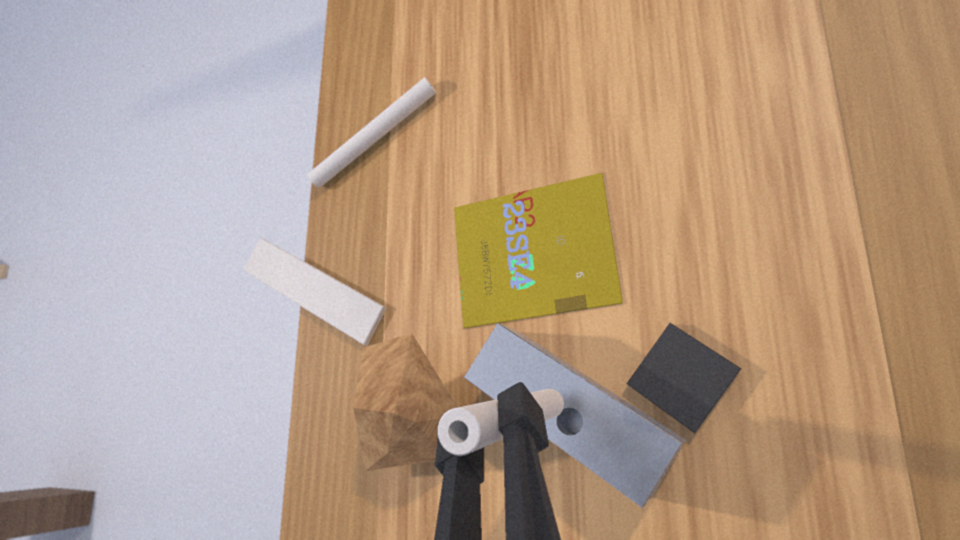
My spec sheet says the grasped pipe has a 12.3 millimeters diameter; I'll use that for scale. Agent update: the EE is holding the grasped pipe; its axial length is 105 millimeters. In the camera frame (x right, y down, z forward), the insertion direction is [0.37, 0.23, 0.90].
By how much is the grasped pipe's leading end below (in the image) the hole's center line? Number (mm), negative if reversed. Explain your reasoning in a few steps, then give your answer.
Tip at (549, 403), hole at (569, 421)
Gap along the axis ≈ 22.0 mm
Pushed straight in, it lands at (562, 404)
Its miss has a component of 17.3 px toward the top of the picture
Scale that way ≈ 2.2 px/mm
Offset = 17.3 / 2.2 = 7.9 mm
Answer: -7.9
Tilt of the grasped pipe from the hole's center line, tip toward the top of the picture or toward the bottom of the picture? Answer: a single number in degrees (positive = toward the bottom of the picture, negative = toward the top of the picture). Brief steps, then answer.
Tip at (549, 403)
50 mm back along its center line: (517, 413)
If it were straight, that would be at (513, 400)
The difference has a component of 13.4 px toward the bottom of the picture
At about 2.89 px/mm, that's 13.4 / 2.89 = 4.6 mm
Its back end leans asin(4.6 / 50) = 5° that way, so its tip points toward the top of the picture
Answer: -5
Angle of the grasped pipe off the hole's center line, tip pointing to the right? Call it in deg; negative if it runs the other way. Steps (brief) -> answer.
Tip at (549, 403)
50 mm back along its center line: (517, 413)
If it were straight, that would be at (513, 400)
The difference has a component of 3.0 px to the right
At about 2.67 px/mm, that's 3.0 / 2.67 = 1.1 mm
Its back end leans asin(1.1 / 50) = 1° that way, so its tip points to the left
Answer: -1
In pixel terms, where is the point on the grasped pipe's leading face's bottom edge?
(550, 417)
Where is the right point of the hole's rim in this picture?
(583, 421)
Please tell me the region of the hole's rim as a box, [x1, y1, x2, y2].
[556, 407, 583, 435]
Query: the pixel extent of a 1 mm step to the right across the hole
2.1
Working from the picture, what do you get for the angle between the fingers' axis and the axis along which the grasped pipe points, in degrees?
34 degrees
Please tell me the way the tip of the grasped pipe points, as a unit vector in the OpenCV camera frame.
[0.35, 0.14, 0.93]
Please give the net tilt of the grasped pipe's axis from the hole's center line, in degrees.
5 degrees
